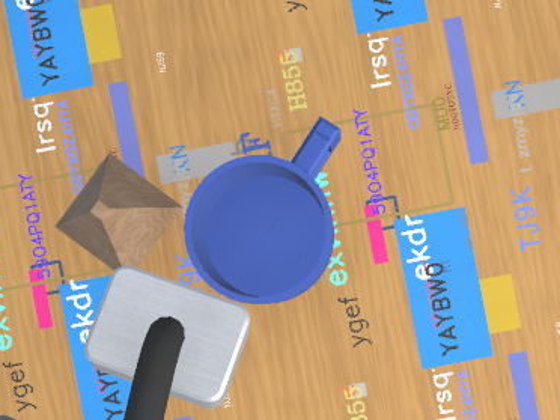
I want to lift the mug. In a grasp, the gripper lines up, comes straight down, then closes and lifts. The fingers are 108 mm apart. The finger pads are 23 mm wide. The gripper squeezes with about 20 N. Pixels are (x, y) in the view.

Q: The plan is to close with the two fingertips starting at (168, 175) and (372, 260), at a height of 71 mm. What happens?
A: It's held firmly, and lifts cleanly.
